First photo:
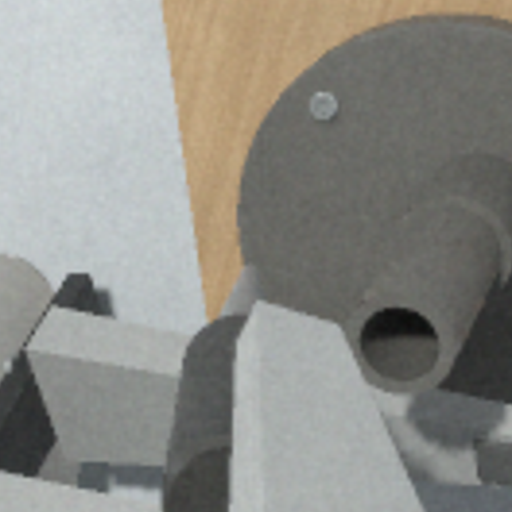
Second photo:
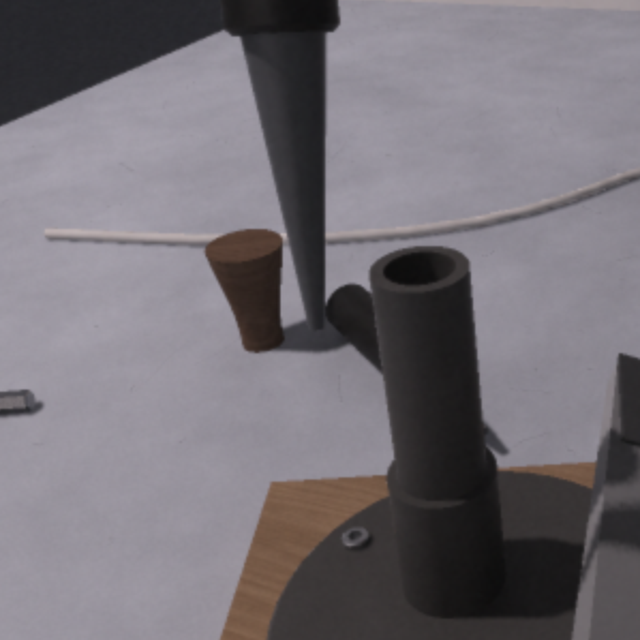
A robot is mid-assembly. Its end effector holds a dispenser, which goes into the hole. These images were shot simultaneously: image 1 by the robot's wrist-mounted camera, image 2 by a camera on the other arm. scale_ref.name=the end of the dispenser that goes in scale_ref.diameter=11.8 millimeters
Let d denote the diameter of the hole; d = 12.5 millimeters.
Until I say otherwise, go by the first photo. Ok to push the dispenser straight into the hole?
Not yet. Swing the dispenser's tail end 15.3 deg to the left and 3.3 deg toward the bottom of the picture, pivoting on its tip. Shift the dispenser 24 mm to the right and 10 mm toward the bottom of the picture. Then slide it straight in.
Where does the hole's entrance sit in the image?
(399, 344)
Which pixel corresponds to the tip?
(249, 271)
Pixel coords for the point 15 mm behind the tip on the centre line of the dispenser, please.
(247, 301)
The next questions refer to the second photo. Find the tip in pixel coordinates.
(316, 328)
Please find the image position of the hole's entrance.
(419, 268)
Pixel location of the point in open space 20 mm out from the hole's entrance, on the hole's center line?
(407, 159)
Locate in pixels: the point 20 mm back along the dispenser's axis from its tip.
(301, 196)
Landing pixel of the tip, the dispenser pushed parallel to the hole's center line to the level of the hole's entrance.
(318, 339)
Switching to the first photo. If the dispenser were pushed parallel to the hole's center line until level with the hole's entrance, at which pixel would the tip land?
(253, 267)
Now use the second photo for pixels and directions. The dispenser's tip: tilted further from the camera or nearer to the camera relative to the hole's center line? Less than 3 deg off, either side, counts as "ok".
Nearer
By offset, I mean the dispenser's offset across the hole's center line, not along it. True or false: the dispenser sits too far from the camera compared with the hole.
False
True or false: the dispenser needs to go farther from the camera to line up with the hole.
True
